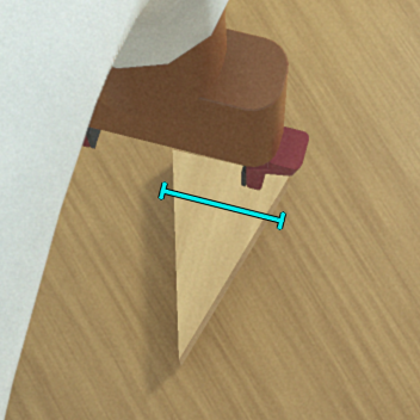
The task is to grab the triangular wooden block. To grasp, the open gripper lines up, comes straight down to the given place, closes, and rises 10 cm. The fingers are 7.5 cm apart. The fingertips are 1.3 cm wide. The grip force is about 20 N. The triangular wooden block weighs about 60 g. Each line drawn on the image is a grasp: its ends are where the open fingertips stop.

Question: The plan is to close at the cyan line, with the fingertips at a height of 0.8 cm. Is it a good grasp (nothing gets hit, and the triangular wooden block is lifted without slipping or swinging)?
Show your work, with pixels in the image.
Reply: Open fingertips: [162, 190] and [281, 220]
Way in: clear.
The fingers overlap it by 1.5 cm from their tips.
Width at the pads: 6.1 cm
Once gripped, the pads press on it about 15° from head-on.
Weight: about 60 g
Center of mass: [214, 232], 1.8 cm horizontally from the middle of where it's gripped
The pads can hold that.
Answer: Yes
